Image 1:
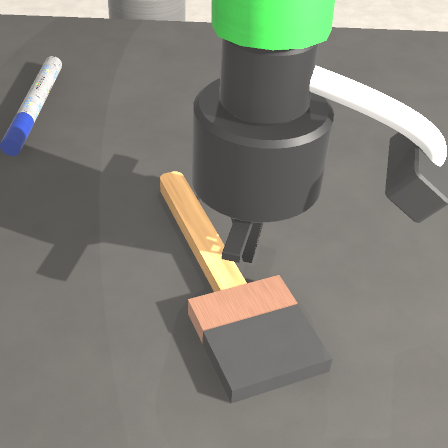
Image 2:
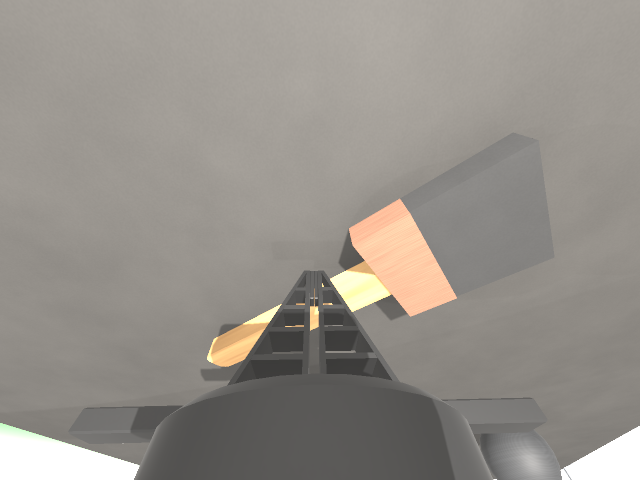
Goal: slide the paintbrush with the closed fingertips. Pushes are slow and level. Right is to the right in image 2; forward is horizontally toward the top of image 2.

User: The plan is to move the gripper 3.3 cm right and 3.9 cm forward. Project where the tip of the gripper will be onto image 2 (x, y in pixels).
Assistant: [392, 203]

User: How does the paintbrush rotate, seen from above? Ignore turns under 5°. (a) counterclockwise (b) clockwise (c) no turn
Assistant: b
